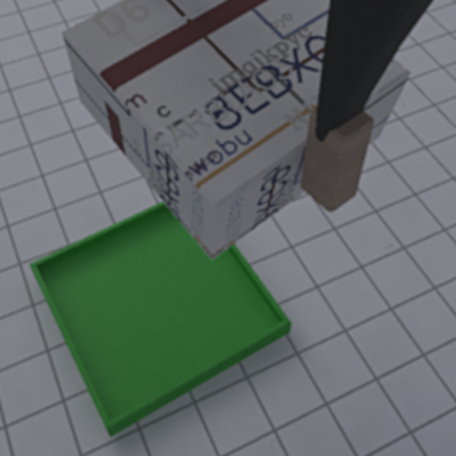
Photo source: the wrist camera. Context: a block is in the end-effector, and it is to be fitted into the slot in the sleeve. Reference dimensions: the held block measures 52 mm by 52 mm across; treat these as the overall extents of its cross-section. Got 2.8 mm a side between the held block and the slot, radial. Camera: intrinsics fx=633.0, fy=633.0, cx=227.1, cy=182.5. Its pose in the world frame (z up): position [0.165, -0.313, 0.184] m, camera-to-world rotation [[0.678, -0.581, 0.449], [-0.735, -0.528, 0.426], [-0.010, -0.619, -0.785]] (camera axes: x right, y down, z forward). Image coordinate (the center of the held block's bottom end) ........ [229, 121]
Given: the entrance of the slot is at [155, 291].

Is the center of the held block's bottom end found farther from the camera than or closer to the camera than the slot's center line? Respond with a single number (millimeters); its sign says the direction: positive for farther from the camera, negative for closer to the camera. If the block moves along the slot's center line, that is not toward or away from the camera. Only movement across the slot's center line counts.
9

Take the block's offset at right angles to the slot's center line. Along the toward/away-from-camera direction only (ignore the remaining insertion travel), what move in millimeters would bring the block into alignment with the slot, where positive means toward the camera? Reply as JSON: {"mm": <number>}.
{"mm": 9}

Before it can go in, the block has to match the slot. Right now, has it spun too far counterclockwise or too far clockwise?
counterclockwise

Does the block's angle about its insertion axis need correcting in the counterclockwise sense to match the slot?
No.

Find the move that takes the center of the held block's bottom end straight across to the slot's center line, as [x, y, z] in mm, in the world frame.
[-24.9, 9.2, 0.0]

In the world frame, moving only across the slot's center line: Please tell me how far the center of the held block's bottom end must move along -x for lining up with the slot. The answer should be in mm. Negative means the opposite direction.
25

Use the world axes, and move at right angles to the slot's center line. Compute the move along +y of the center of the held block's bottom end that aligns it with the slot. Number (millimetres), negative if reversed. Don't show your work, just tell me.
9

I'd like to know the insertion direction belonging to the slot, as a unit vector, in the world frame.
[0.00, 0.00, -1.00]

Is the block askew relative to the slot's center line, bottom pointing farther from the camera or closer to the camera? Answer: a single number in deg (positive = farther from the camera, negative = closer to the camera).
11

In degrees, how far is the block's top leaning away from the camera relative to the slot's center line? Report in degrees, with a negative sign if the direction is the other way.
-11

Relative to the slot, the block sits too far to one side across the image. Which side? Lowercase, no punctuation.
right

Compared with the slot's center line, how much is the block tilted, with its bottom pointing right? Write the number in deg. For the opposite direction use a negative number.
-2

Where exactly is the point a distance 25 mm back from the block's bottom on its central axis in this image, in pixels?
[235, 55]

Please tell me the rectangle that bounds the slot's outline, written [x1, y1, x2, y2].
[35, 191, 283, 420]

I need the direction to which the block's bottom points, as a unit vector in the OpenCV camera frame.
[-0.05, 0.47, 0.88]

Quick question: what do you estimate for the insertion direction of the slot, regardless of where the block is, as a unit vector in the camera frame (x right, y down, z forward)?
[0.01, 0.62, 0.79]

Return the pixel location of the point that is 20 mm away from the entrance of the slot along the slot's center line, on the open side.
[148, 258]

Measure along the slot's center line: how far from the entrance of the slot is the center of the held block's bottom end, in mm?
64 mm

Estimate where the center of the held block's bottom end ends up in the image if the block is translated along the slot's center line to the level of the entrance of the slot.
[231, 258]
